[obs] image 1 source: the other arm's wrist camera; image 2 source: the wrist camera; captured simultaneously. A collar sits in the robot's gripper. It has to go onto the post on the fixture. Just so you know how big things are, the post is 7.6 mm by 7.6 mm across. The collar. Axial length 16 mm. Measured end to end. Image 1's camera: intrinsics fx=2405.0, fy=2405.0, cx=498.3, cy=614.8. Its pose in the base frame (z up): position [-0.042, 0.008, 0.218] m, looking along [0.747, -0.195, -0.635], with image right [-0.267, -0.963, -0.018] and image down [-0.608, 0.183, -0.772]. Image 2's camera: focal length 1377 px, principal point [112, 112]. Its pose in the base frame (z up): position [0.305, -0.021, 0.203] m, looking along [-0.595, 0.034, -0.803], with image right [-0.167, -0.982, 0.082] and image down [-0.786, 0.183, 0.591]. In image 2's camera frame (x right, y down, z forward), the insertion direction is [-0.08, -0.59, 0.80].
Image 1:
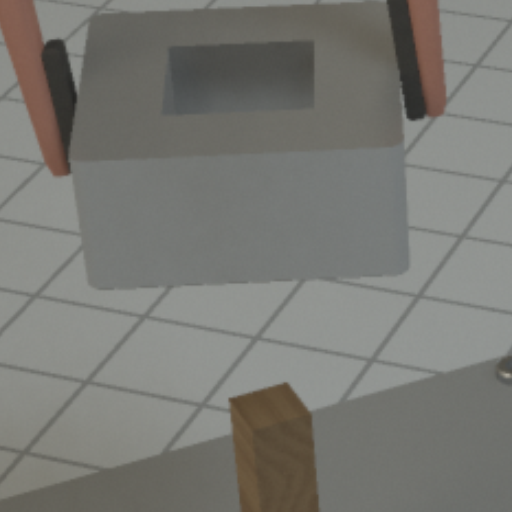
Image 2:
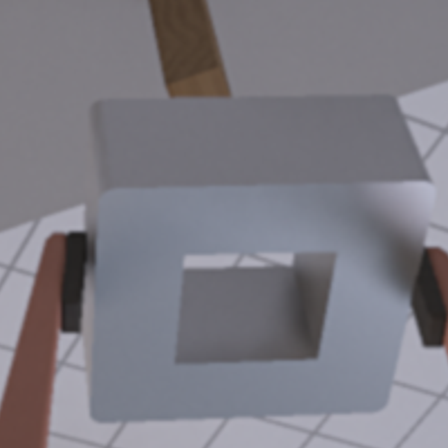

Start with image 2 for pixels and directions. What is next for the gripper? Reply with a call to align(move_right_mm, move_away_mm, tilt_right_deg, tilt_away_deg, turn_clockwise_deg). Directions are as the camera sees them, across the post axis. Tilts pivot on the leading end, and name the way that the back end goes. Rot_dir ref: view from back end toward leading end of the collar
align(-0.5, 1.8, 0, 0, -22)

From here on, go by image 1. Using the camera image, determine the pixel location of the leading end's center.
[251, 203]

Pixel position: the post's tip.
[269, 405]

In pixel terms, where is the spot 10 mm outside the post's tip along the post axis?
[263, 335]

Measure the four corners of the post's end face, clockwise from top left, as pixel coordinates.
[228, 398], [287, 381], [311, 413], [251, 430]

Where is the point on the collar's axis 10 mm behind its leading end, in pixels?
[244, 123]

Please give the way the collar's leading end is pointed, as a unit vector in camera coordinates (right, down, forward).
[0.02, 0.77, 0.64]

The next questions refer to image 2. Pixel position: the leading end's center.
[231, 215]

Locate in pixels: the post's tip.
[200, 98]

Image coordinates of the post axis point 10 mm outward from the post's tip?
[210, 143]

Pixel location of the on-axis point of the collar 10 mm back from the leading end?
[245, 274]

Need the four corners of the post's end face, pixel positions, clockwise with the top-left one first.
[164, 86], [218, 67], [235, 109], [182, 128]

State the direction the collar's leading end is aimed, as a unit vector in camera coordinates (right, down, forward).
[-0.08, -0.59, 0.80]

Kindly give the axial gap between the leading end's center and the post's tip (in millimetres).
26.4

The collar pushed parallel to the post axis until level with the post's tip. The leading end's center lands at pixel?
[201, 86]

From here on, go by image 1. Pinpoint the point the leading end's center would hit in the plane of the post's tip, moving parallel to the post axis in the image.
[270, 396]
